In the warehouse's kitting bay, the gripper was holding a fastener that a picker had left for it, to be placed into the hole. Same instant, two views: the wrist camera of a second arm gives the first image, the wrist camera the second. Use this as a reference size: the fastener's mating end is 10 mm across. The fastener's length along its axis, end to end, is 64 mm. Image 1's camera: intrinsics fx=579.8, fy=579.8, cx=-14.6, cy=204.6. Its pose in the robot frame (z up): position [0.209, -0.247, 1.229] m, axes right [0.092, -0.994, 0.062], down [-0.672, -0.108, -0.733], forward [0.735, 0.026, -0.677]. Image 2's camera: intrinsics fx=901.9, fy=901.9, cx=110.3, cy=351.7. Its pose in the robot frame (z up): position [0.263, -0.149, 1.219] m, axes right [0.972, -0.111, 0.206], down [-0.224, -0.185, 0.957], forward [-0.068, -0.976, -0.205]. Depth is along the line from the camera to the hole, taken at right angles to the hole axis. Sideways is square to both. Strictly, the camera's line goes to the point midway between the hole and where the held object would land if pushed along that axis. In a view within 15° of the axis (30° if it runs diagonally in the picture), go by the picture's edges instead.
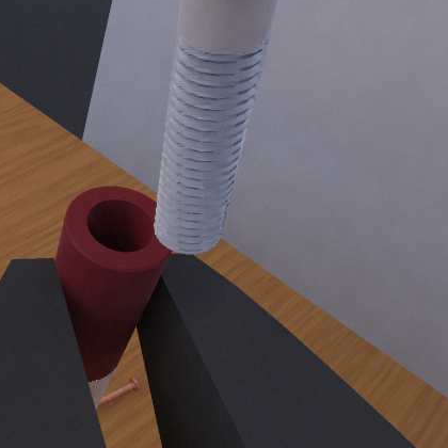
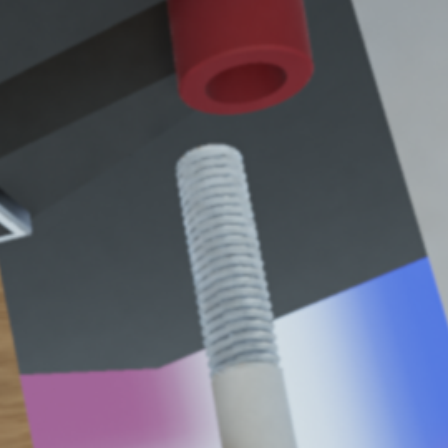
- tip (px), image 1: [186, 230]
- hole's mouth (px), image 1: [120, 224]
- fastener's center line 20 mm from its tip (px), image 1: [205, 128]
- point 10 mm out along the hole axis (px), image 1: [134, 184]
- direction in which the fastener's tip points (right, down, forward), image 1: [0.13, 0.69, 0.71]
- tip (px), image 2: [208, 162]
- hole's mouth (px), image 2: [245, 84]
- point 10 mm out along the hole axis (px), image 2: [255, 150]
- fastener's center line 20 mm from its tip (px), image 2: [229, 283]
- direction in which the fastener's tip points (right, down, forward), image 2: [-0.11, -0.92, 0.37]
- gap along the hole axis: 7.4 mm
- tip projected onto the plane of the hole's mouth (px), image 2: [202, 116]
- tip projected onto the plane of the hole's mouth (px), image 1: [172, 259]

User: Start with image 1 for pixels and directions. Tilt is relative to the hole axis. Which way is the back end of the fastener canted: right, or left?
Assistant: It's canted left.

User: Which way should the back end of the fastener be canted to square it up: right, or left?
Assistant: It should be canted right.

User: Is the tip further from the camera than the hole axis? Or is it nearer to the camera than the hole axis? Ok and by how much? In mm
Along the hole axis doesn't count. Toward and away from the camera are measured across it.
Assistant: nearer, 2.8 mm

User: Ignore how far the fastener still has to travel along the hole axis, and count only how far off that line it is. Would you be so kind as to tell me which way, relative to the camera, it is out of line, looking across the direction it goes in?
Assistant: Toward the camera

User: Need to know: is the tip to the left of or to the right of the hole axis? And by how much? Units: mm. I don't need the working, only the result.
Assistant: right, 9.8 mm

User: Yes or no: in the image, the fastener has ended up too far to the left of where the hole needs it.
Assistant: No
